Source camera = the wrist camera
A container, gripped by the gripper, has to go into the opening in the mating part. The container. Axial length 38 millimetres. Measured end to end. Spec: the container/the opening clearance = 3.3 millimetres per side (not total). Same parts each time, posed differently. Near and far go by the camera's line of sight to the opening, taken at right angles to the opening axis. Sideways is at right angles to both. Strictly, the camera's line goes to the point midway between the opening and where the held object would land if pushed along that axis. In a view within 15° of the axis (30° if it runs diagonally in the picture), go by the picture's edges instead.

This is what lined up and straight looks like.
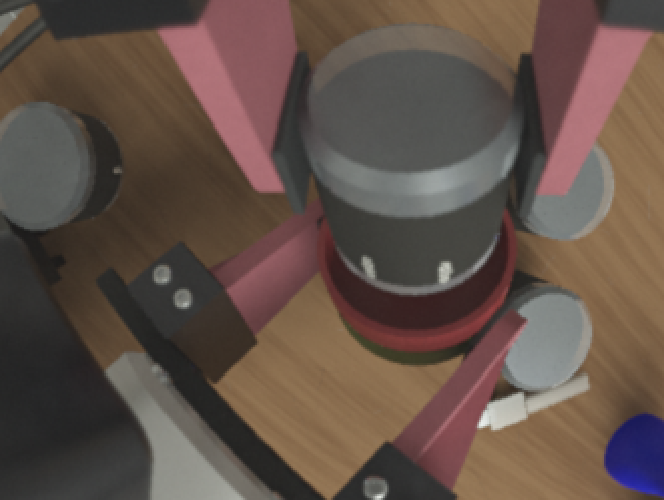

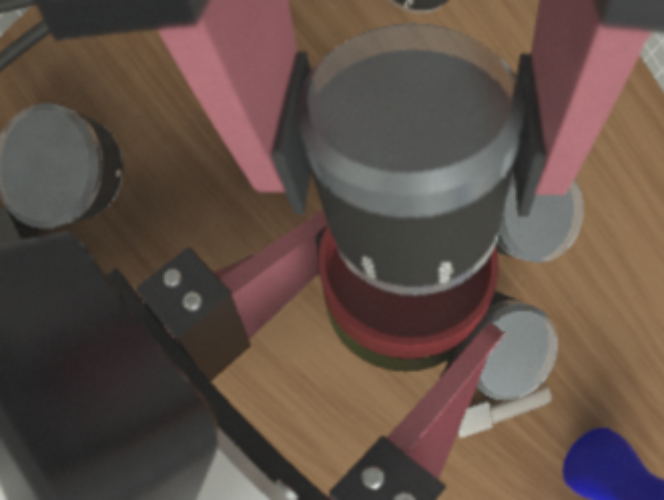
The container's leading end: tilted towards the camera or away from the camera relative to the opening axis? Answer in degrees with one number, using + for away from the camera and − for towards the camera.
2
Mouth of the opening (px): (409, 258)

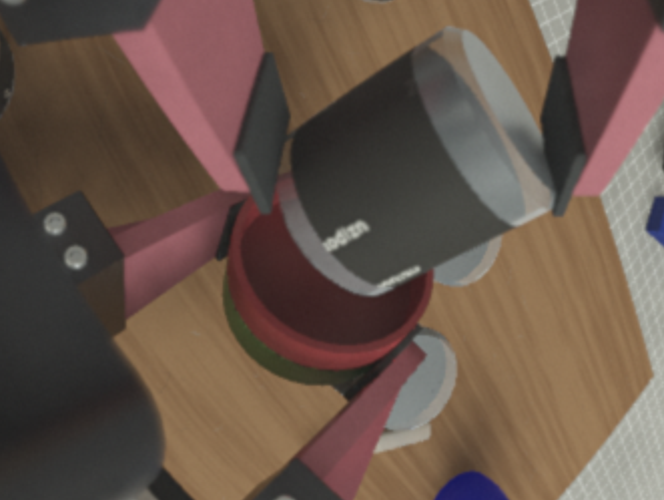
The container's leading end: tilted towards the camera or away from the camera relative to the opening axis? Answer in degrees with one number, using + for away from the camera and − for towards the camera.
-18
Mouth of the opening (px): (337, 252)

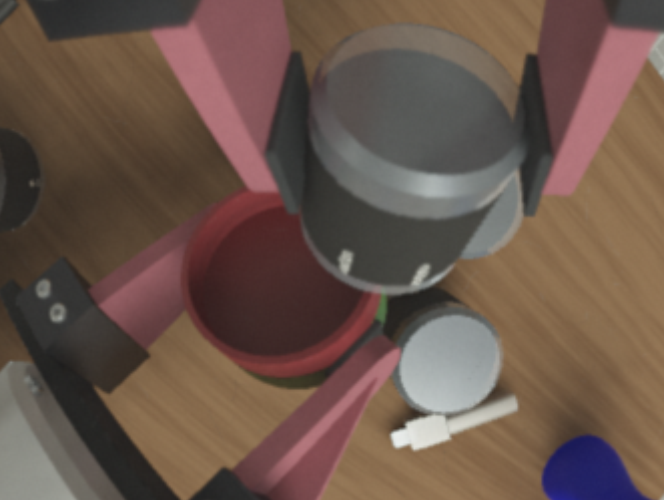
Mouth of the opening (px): (275, 263)

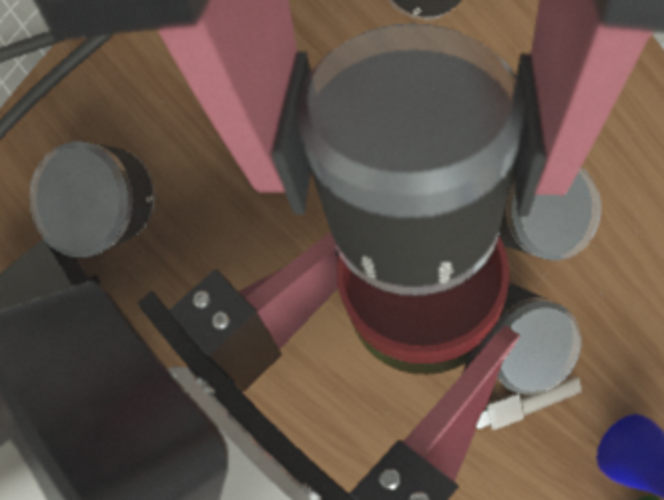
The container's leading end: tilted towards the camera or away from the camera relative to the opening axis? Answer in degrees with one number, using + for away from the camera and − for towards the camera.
0
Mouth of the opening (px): (422, 268)

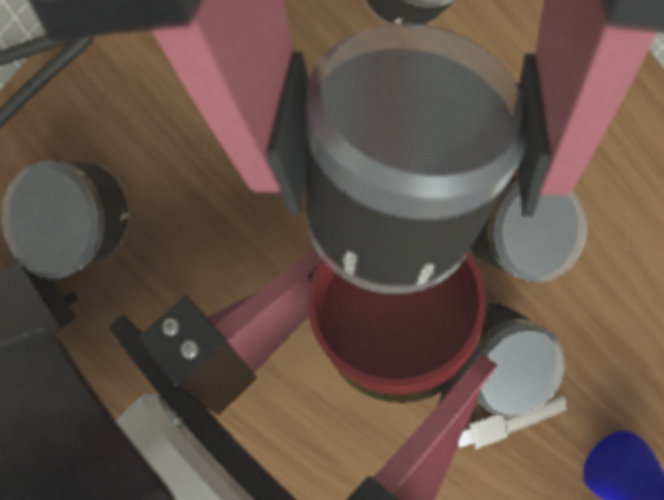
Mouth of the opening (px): (396, 298)

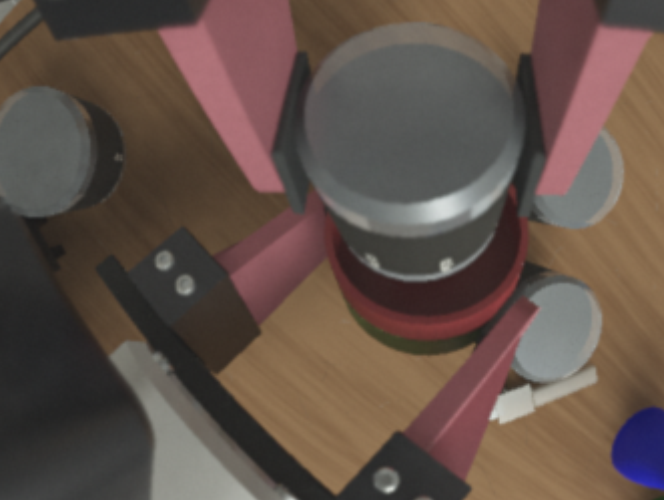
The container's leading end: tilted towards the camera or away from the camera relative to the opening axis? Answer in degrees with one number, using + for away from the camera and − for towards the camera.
11
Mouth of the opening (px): (426, 226)

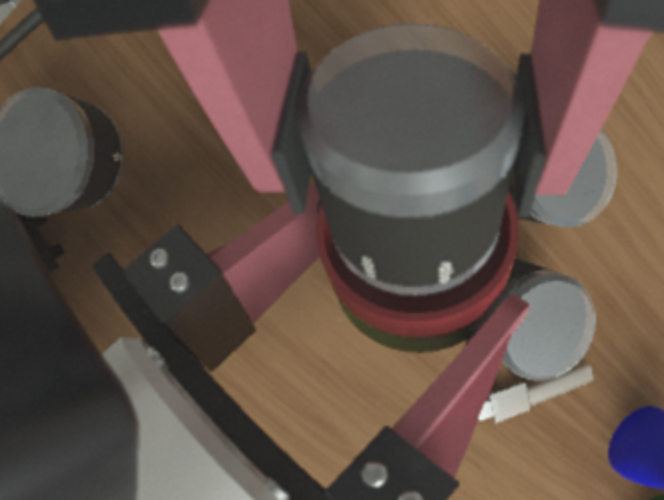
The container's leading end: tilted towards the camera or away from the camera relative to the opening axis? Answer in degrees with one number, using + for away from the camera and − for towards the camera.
0
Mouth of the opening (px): (416, 224)
